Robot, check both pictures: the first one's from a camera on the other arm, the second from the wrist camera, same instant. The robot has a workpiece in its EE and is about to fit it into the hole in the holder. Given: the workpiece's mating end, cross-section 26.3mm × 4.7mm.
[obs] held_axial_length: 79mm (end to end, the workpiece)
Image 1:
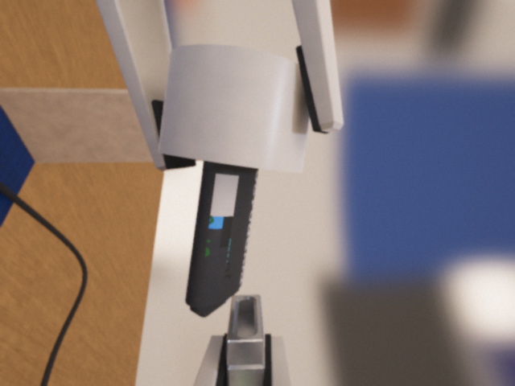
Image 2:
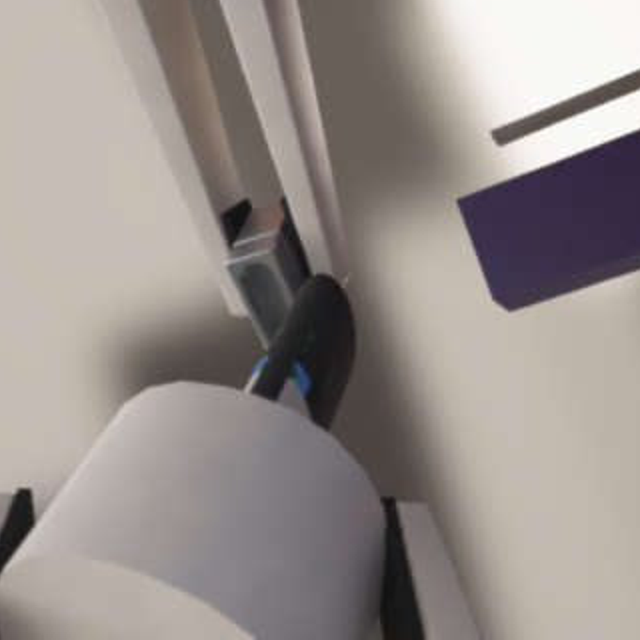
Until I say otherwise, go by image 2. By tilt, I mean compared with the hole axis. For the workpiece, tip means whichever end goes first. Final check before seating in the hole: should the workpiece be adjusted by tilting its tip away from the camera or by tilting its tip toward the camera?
It should be adjusted by tilting its tip 5° away from the camera.
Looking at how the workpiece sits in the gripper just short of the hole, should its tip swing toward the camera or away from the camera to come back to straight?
Its tip should swing 5° away from the camera.
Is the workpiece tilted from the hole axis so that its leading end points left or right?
Right
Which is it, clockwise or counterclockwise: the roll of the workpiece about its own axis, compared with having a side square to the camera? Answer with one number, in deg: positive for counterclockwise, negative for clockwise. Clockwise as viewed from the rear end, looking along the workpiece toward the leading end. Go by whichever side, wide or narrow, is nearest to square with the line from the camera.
+18
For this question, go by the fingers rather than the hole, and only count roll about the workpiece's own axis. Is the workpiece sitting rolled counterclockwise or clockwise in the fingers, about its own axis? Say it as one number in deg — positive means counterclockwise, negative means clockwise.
+1
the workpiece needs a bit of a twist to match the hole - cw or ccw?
ccw
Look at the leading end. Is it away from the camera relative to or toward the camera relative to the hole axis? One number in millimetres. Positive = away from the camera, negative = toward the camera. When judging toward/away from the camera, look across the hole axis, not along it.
-5
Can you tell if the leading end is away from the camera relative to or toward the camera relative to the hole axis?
Toward
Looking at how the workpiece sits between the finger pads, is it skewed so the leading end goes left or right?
Right
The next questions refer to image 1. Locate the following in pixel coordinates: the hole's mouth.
(245, 314)
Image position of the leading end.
(213, 307)
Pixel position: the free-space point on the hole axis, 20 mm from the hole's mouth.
(244, 256)
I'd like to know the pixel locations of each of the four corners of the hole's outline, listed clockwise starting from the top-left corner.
(238, 297), (253, 297), (254, 334), (235, 335)
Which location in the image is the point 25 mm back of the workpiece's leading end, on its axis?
(223, 237)
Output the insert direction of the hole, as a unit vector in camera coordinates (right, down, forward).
[0.01, 1.00, 0.09]
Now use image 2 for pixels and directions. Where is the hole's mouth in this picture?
(279, 323)
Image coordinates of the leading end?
(331, 321)
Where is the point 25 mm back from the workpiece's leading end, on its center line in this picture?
(292, 404)
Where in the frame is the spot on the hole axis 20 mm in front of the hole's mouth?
(260, 384)
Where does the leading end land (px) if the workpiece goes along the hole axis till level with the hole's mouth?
(332, 317)
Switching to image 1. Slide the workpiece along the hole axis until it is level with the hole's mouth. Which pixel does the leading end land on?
(213, 312)
